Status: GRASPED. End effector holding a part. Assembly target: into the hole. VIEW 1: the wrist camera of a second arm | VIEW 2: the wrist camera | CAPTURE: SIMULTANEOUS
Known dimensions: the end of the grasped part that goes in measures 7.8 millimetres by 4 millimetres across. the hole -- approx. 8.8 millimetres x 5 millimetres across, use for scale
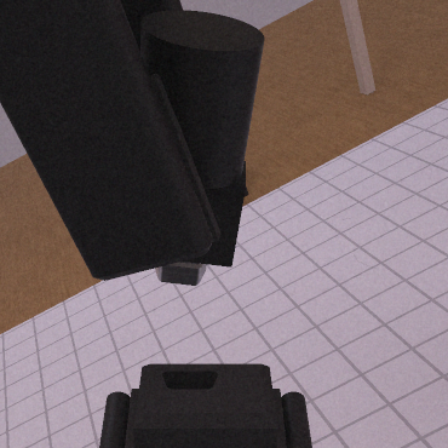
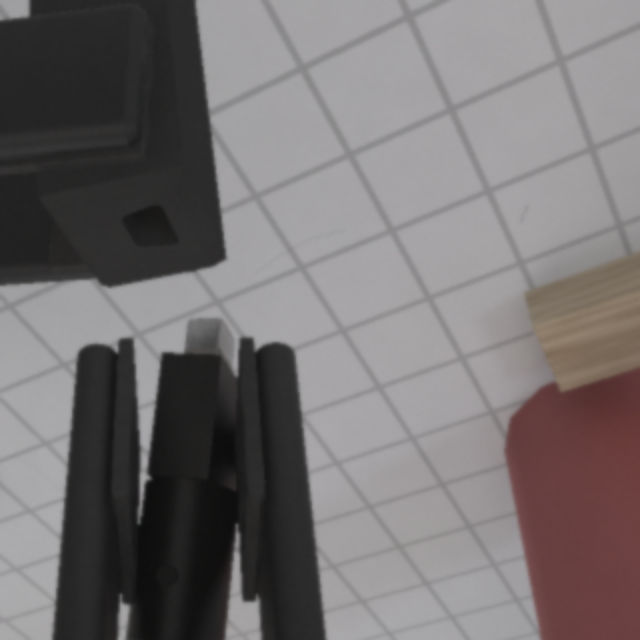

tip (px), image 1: (179, 275)
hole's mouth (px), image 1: (190, 380)
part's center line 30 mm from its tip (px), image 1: (200, 60)
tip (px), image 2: (211, 328)
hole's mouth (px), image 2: (149, 228)
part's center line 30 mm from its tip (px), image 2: (178, 614)
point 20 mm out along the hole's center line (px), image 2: (164, 390)
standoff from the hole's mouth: 0.015 m
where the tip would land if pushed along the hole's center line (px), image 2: (198, 210)
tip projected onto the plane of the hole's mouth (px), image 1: (181, 359)
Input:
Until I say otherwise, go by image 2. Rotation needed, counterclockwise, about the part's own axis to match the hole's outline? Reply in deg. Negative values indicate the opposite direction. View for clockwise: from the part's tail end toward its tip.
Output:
1.6
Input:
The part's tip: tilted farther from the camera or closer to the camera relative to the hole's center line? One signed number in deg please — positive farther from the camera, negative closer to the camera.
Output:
-9.2
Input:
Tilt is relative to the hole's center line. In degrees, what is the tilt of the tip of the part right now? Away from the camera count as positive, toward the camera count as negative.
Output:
-9.2°
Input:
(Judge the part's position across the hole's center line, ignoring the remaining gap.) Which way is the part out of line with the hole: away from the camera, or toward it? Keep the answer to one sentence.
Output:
It is out of line toward the camera.
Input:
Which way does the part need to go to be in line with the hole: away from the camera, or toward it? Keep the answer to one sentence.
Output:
It needs to go away from the camera.
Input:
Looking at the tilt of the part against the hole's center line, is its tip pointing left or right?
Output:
right
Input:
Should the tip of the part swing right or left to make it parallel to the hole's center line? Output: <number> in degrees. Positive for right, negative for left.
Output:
-12.1
